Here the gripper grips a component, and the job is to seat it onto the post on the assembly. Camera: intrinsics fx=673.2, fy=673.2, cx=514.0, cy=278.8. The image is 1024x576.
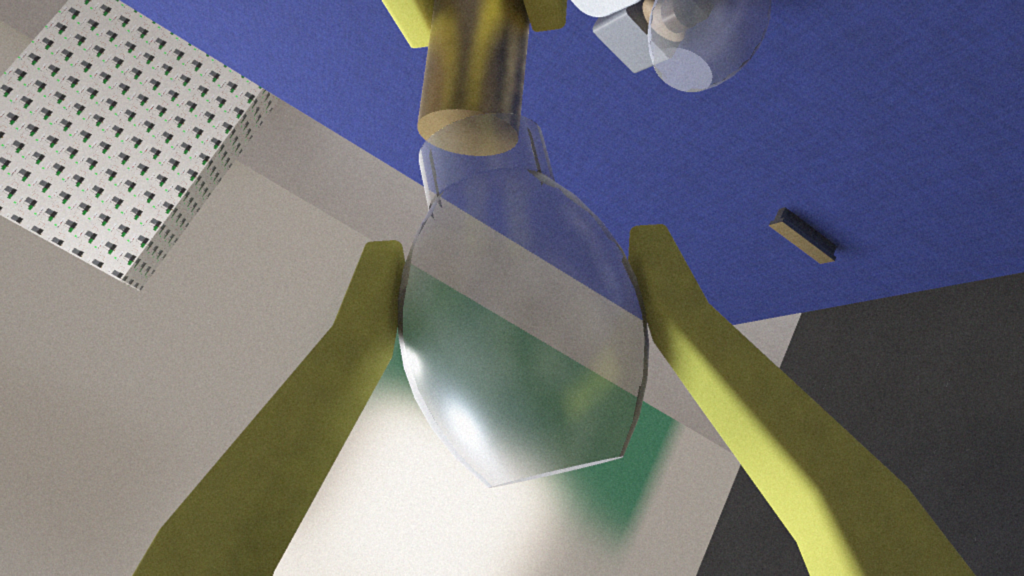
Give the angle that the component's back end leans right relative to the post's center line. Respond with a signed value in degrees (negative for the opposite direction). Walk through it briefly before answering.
Leading end at (481, 148)
50 mm back along its center line: (527, 351)
If it were straight, that would be at (457, 358)
The difference has a component of 67.9 px right
At about 4.62 px/mm, that's 67.9 / 4.62 = 14.7 mm
Its back end leans asin(14.7 / 50) = 17° that way, so its leading end points left
Final answer: 17

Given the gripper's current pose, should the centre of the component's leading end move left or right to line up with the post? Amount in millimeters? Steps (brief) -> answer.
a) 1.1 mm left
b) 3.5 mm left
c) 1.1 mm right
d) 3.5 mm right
Leading end at (481, 148), post at (468, 134)
Gap along the axis ≈ 4.7 mm
Pushed straight on, it lands at (483, 130)
Its miss has a component of 14.6 px right
Scale that way ≈ 4.18 px/mm
Offset = 14.6 / 4.18 = 3.5 mm
Final answer: b

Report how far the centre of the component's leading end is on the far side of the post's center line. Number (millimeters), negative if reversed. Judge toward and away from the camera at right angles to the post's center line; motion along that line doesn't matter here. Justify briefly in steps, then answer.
Leading end at (481, 148), post at (468, 134)
Gap along the axis ≈ 4.7 mm
Pushed straight on, it lands at (483, 130)
Its miss has a component of 5.9 px to the near side
Scale that way ≈ 1.86 px/mm
Offset = 5.9 / 1.86 = 3.2 mm
Final answer: -3.2

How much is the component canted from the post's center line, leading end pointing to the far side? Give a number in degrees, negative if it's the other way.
6

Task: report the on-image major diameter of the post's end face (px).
101 px

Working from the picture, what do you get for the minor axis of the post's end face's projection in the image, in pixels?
45 px

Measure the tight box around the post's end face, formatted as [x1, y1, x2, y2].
[417, 109, 518, 155]

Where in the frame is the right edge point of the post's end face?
(517, 140)

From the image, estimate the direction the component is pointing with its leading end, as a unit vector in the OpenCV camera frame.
[-0.22, -0.93, 0.31]

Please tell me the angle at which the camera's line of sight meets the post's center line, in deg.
64°

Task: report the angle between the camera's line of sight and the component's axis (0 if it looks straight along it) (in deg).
61°

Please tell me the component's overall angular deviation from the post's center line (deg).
18°
